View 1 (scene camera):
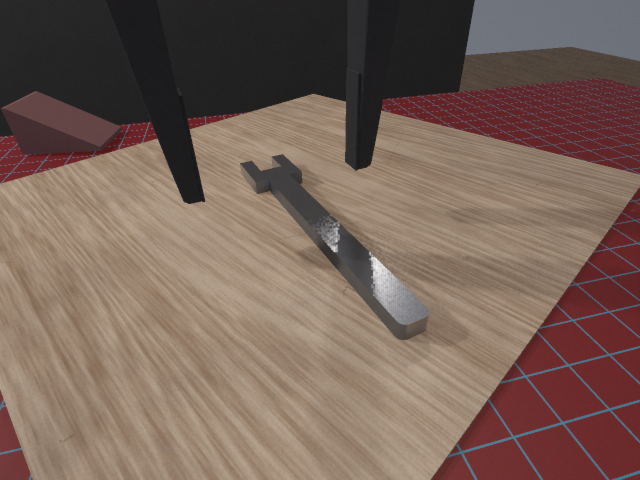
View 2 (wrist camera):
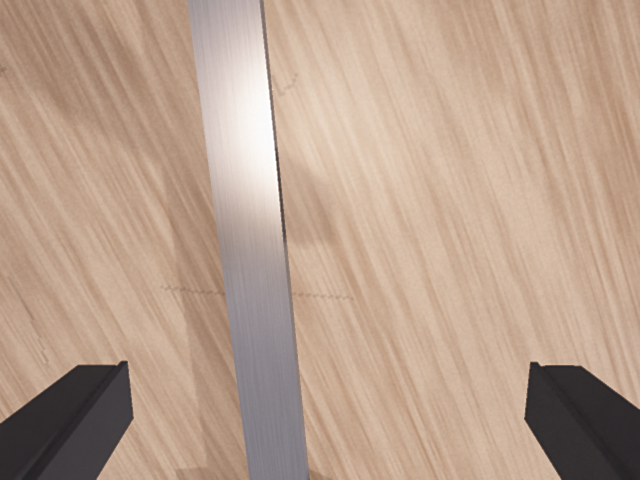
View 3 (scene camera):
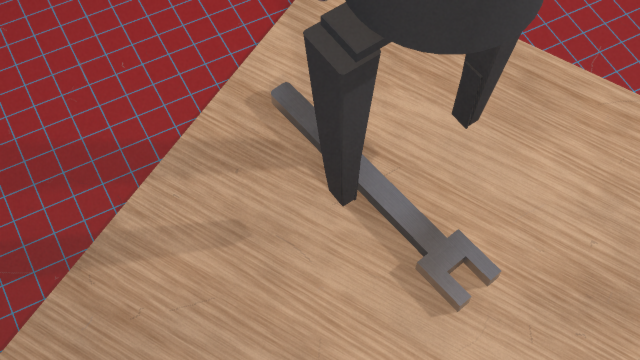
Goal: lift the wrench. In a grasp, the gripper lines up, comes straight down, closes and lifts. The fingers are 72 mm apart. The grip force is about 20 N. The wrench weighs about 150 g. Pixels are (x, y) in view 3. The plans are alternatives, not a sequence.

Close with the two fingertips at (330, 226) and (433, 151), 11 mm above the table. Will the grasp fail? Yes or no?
Yes

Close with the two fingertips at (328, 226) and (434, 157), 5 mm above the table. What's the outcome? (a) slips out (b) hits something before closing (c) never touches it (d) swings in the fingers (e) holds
e

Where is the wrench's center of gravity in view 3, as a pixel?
(381, 193)

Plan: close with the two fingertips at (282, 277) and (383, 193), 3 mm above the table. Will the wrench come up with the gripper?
No

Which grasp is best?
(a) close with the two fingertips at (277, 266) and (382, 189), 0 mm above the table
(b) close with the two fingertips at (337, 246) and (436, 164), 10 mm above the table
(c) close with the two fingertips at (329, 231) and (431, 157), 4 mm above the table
(c)
